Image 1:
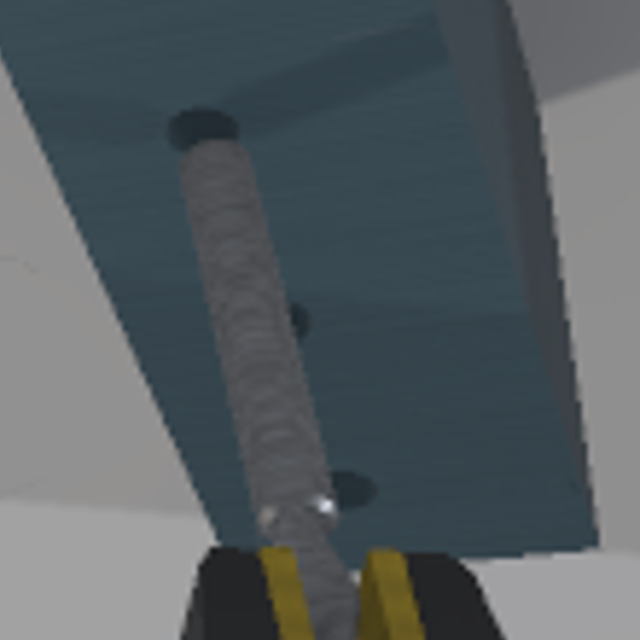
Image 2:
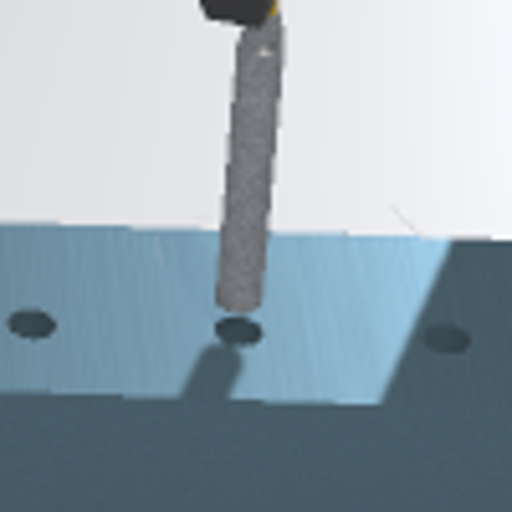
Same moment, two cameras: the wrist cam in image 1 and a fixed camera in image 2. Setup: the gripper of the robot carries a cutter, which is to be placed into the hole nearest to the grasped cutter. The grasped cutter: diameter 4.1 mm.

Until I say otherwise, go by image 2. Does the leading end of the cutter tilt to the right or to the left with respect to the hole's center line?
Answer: Right
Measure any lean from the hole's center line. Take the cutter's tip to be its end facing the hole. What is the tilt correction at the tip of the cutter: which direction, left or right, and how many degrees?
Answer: Left, 3°
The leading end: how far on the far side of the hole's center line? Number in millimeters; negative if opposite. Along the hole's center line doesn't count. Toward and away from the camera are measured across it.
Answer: 0.6
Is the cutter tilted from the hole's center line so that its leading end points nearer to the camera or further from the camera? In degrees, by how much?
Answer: 9 degrees nearer
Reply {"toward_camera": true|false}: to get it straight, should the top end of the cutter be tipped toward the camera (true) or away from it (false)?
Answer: {"toward_camera": true}
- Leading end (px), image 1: (213, 159)
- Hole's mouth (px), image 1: (202, 132)
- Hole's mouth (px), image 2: (238, 331)
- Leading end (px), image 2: (238, 305)
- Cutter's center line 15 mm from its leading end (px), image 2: (251, 155)
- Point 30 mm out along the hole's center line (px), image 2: (277, 57)
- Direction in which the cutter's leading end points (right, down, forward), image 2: [-0.01, 0.90, 0.44]
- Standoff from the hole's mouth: 2.4 mm
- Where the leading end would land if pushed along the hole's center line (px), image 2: (235, 327)
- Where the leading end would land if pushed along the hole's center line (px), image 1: (212, 128)
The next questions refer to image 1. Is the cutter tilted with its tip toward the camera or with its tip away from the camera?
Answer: It's tilted 3° with its tip away from the camera.
